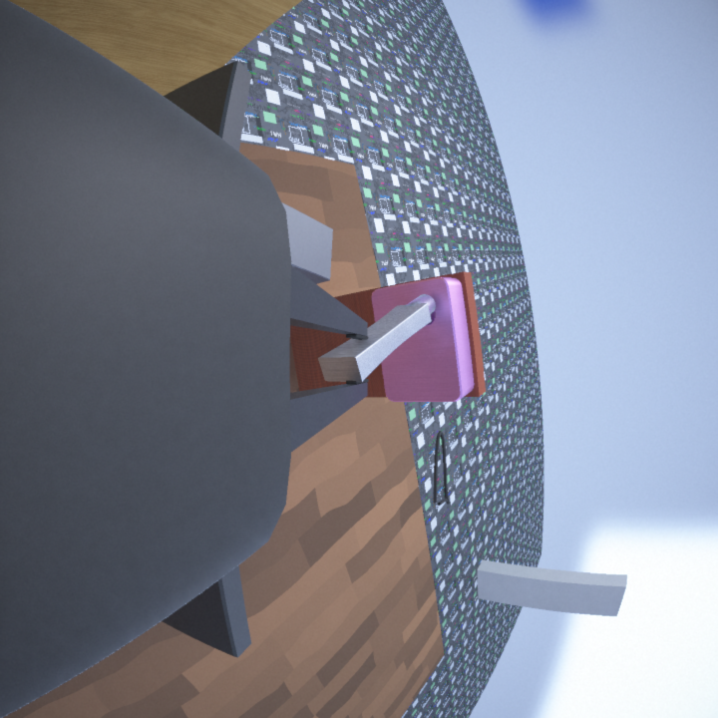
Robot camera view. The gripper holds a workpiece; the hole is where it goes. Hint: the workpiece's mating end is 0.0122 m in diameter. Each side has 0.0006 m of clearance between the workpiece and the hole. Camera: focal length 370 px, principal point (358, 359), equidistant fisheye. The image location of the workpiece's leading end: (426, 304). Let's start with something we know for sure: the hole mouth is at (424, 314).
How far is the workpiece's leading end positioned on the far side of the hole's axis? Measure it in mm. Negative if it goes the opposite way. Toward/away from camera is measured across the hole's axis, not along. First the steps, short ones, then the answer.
Tip at (426, 304), hole at (424, 314)
Gap along the axis ≈ 3.4 mm
Pushed straight in, it lands at (428, 303)
Its miss has a component of 5.8 px closer to the camera
Scale that way ≈ 1.52 px/mm
Offset = 5.8 / 1.52 = 3.8 mm
=> -3.8

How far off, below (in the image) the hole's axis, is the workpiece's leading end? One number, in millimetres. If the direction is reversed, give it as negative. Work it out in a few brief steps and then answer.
Tip at (426, 304), hole at (424, 314)
Gap along the axis ≈ 3.4 mm
Pushed straight in, it lands at (428, 303)
Its miss has a component of 9.9 px up in the image
Scale that way ≈ 1.7 px/mm
Offset = 9.9 / 1.7 = 5.8 mm
=> -5.8
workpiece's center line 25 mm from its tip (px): (407, 318)
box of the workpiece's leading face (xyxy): [417, 294, 435, 313]
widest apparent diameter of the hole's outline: 23 px
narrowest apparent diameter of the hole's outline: 20 px
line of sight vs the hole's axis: 27 degrees
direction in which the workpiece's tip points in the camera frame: [0.54, -0.41, 0.74]
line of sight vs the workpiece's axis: 29 degrees
